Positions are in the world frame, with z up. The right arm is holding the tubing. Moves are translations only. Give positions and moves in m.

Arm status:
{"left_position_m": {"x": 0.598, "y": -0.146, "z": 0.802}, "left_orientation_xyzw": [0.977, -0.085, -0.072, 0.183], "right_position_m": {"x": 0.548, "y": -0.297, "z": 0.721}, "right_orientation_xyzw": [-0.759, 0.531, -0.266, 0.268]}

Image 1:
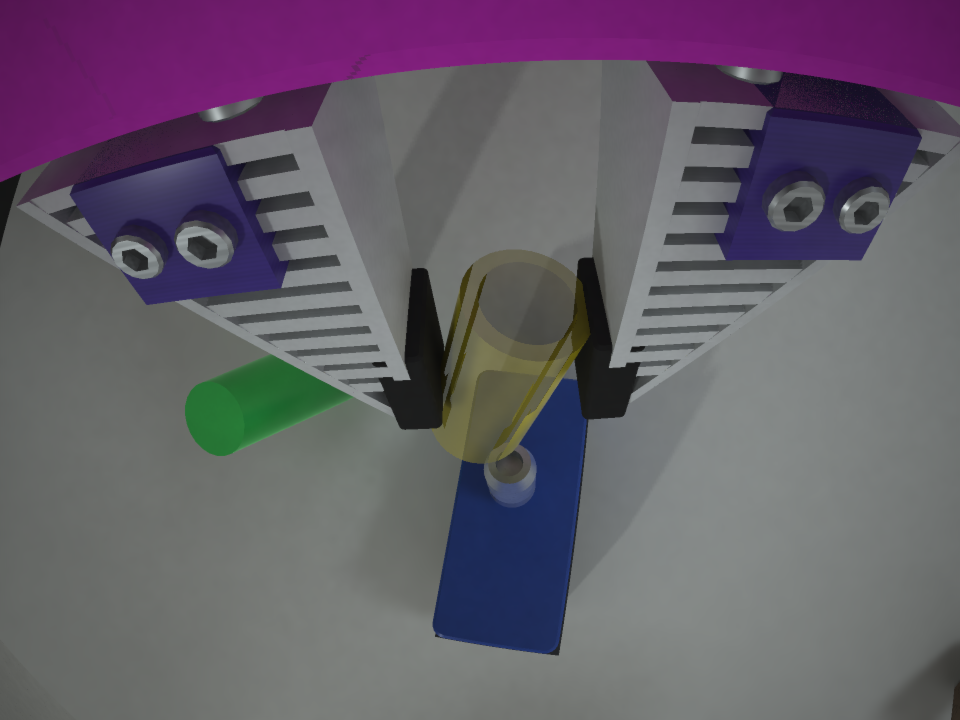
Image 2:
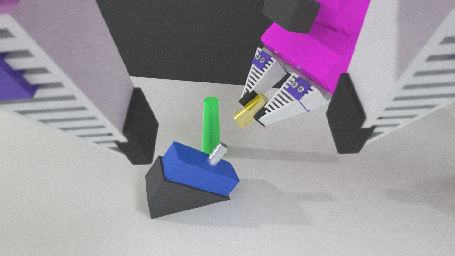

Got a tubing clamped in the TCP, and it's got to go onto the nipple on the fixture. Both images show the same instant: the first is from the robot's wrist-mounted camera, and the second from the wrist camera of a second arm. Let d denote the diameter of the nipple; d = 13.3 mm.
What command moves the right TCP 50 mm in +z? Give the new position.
{"x": 0.548, "y": -0.297, "z": 0.771}
